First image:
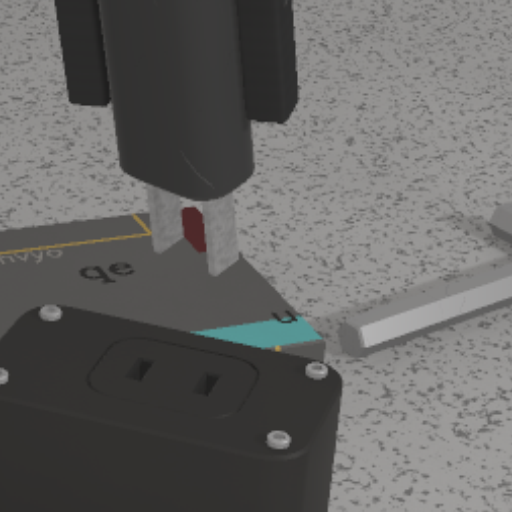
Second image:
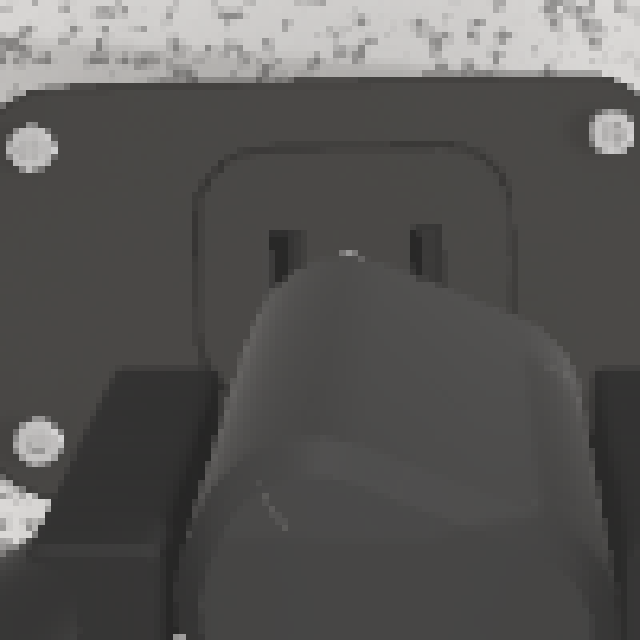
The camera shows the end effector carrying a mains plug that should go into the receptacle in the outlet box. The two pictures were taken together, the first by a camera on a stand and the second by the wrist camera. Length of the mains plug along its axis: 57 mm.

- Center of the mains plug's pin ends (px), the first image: [196, 256]
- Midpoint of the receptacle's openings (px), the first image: [173, 376]
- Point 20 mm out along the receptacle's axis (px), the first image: [180, 277]
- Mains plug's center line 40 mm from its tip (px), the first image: [174, 52]
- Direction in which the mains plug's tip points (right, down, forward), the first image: [0.08, 0.81, 0.58]
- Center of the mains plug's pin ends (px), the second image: [413, 315]
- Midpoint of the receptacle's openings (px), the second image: [355, 272]
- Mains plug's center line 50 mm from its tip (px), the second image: [399, 568]
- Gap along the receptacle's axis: 25.3 mm
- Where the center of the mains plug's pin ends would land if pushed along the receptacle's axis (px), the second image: [387, 284]
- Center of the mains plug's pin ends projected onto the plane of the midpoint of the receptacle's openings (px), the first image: [186, 382]
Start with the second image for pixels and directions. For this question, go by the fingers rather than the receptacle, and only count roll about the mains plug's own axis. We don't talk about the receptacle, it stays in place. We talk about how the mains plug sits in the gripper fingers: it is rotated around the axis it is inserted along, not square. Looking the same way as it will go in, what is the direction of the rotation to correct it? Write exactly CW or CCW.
CCW
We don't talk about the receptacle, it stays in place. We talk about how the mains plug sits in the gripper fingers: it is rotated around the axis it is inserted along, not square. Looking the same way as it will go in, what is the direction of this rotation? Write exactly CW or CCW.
CW
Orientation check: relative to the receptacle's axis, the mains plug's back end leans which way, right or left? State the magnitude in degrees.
Left, 6.1 deg
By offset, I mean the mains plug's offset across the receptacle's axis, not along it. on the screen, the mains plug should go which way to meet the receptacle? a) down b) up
b
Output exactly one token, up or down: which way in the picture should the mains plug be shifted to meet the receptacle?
up
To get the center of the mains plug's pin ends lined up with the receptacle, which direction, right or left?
Left
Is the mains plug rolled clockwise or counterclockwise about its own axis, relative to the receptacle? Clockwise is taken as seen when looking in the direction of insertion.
Clockwise
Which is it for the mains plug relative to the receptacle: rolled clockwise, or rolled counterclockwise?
Clockwise
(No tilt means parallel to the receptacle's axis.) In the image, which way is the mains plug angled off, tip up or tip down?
Tip up
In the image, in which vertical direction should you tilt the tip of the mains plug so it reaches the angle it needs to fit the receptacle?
Down
